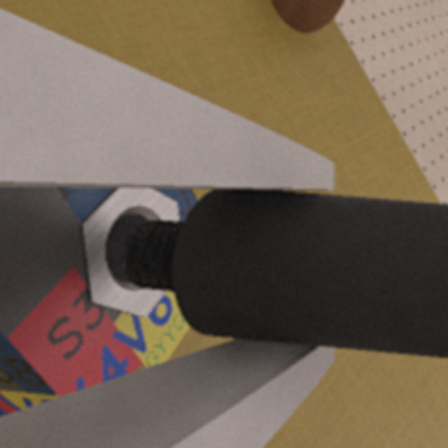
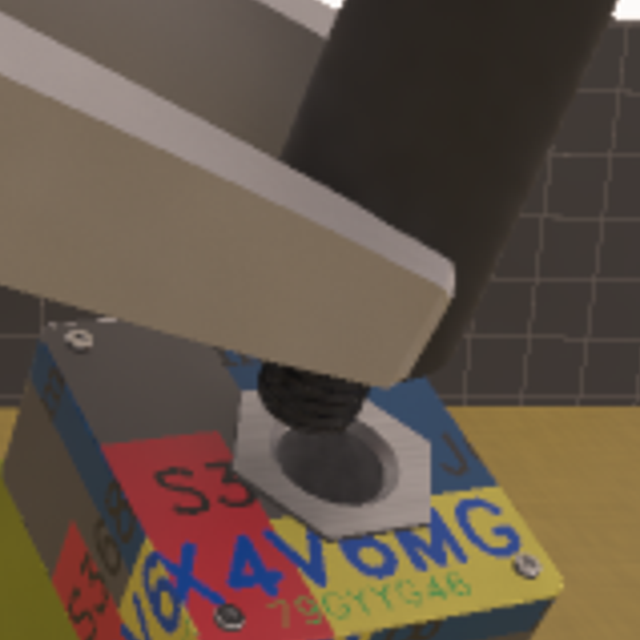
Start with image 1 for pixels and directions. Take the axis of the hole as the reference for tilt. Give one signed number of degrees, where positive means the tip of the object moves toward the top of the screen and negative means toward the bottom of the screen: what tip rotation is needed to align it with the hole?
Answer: -3
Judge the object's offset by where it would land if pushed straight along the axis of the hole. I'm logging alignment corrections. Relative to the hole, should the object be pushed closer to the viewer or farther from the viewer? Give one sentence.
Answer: It should be pushed farther from the viewer.
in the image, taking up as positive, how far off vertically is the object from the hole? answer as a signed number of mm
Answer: -1.2 mm
